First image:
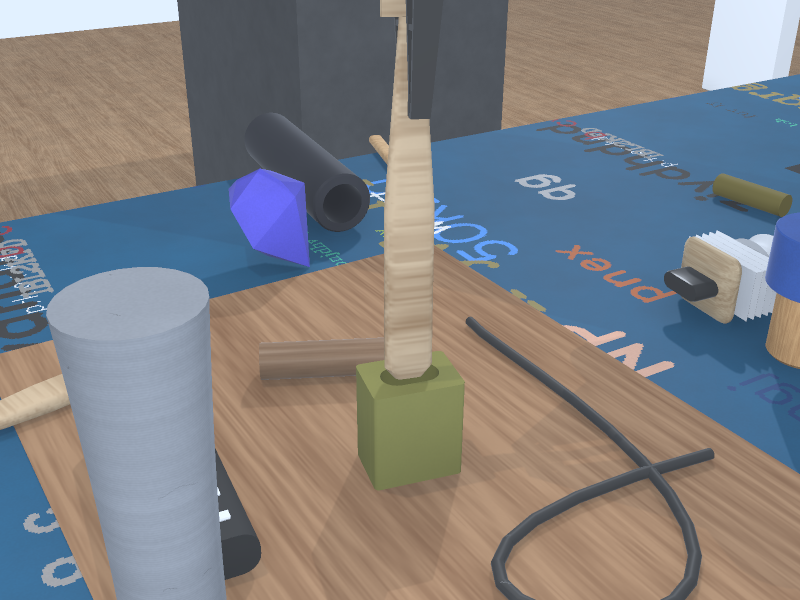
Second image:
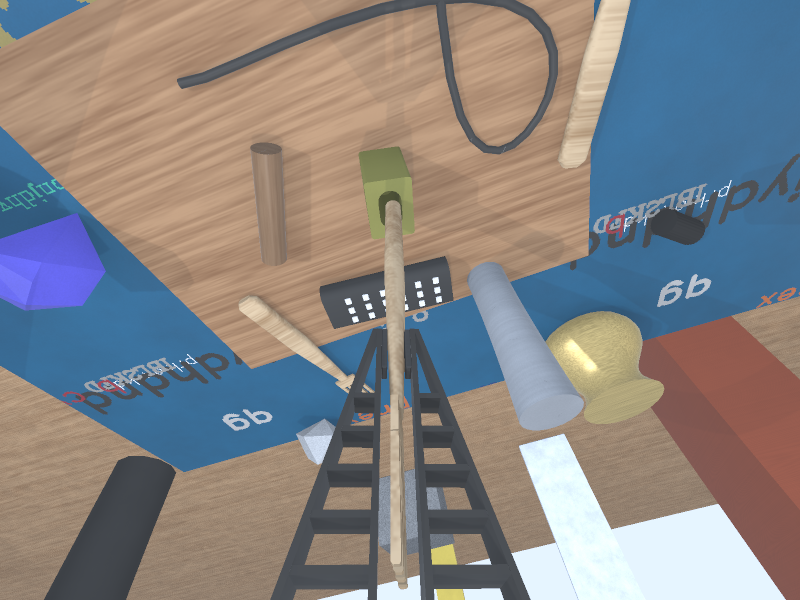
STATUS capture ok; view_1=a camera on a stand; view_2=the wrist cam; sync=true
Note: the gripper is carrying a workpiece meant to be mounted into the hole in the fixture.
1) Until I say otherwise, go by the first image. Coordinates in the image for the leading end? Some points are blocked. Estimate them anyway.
(408, 375)
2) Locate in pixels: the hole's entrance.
(409, 374)
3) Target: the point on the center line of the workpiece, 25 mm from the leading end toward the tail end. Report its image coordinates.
(408, 306)
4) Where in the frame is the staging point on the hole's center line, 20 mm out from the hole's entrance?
(410, 322)
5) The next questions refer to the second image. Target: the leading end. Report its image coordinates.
(393, 211)
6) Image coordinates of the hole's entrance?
(390, 209)
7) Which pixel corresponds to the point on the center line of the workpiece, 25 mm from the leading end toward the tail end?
(394, 238)
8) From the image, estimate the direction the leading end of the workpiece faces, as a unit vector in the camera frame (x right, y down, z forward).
[-0.01, -0.66, 0.75]
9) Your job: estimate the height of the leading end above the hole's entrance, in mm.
1
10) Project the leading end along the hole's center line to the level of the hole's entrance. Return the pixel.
(393, 211)
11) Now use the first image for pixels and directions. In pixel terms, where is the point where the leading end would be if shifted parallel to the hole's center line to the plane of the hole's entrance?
(408, 376)
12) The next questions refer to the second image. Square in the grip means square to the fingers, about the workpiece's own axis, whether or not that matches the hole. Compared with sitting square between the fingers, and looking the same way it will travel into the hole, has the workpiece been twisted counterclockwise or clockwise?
counterclockwise
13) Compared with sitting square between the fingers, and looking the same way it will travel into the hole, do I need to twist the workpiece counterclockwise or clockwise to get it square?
clockwise
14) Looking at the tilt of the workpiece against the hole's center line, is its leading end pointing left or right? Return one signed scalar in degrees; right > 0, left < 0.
7
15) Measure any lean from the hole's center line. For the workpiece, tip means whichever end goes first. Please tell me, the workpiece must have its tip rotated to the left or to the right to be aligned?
To the left.
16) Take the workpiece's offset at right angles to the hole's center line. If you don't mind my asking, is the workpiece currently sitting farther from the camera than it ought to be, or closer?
farther
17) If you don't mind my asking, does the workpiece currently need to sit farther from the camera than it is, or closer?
closer
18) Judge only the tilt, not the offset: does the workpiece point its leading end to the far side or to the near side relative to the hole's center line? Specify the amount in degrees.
3 degrees to the far side
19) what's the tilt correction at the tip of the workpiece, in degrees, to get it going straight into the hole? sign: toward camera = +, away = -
+3°
